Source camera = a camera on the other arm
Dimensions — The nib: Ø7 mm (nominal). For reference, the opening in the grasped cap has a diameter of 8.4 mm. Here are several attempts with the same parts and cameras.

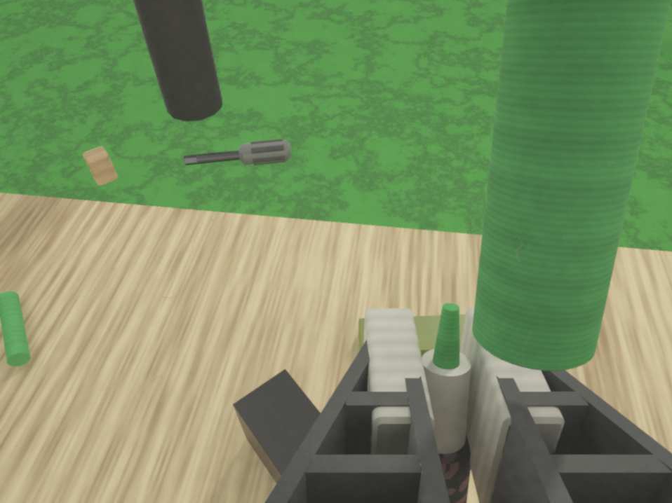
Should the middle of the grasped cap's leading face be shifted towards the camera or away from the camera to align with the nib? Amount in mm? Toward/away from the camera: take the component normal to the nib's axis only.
away, 9.2 mm
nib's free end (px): (450, 306)

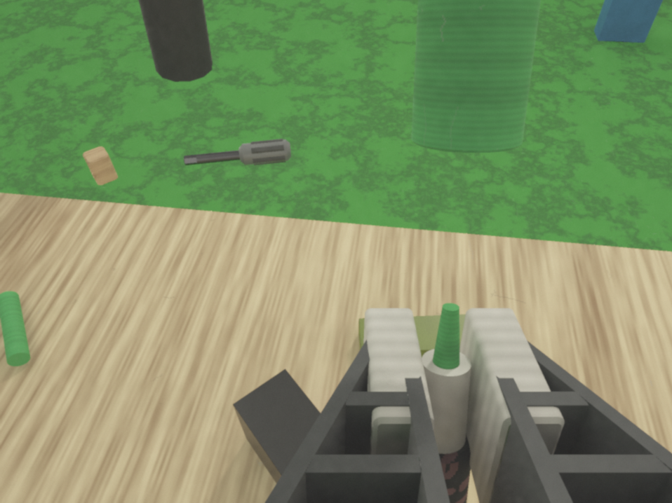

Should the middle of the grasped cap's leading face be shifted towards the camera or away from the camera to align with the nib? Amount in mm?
0.0 mm
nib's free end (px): (450, 306)

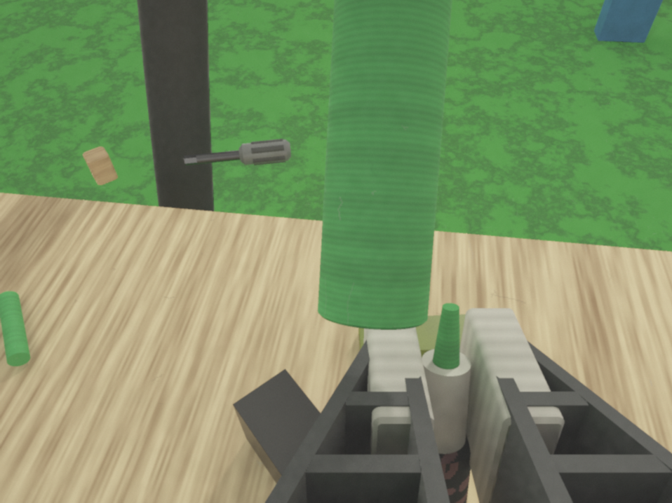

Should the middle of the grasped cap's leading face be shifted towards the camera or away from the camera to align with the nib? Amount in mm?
away, 9.7 mm
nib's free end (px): (450, 306)

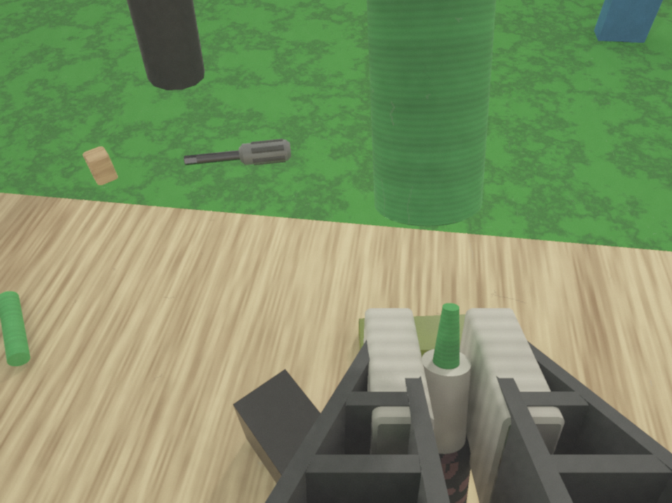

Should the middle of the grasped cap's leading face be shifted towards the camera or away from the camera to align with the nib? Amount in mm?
away, 2.3 mm
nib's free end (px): (450, 306)

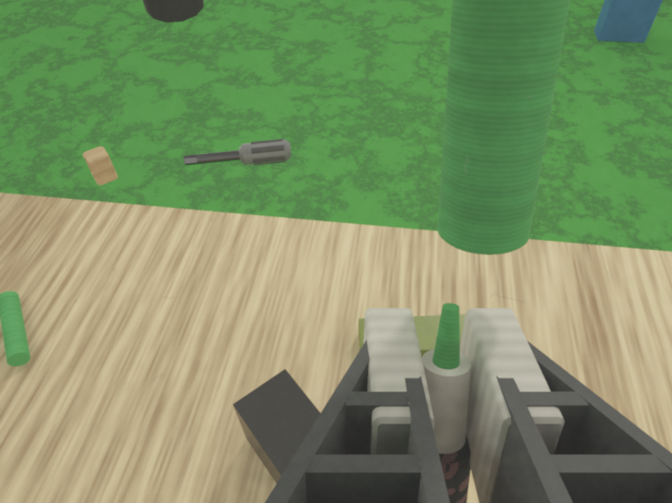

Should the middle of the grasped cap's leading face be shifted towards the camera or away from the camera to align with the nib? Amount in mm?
towards, 8.5 mm
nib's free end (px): (450, 306)

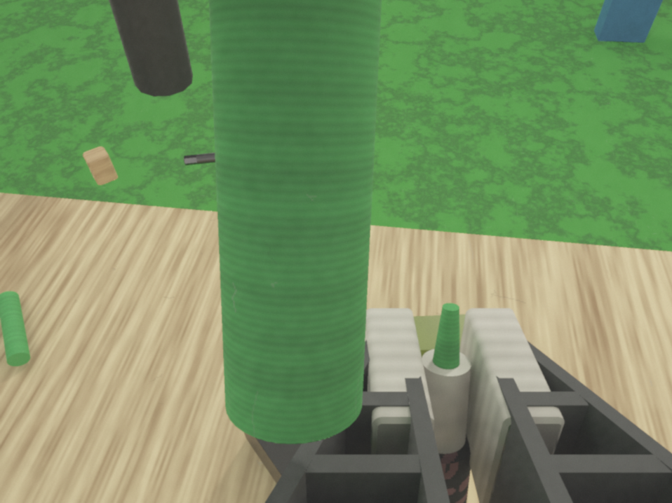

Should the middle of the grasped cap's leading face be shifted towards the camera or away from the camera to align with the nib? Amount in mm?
away, 21.9 mm
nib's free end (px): (450, 306)

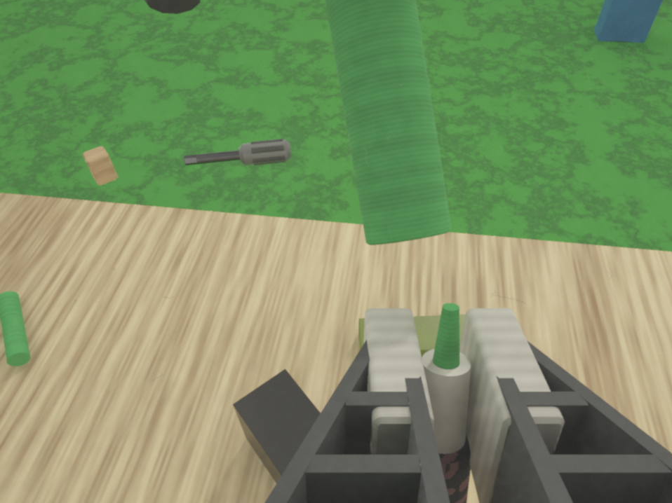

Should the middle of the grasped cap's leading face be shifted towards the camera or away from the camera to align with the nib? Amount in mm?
towards, 8.5 mm
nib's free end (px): (450, 306)

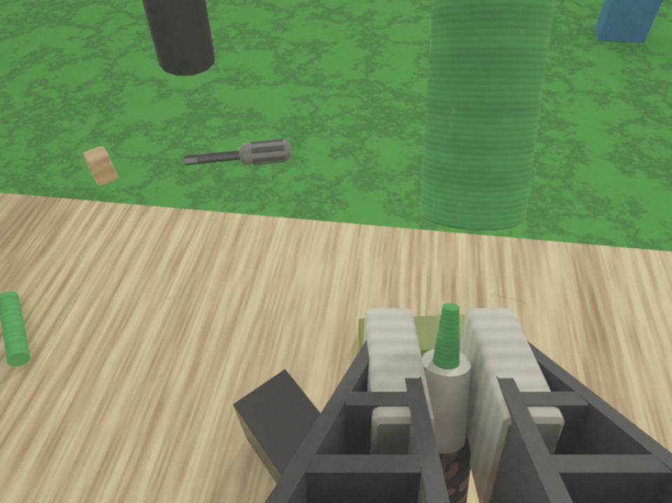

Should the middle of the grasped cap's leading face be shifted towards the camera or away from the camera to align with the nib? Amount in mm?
0.0 mm
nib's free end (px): (450, 306)
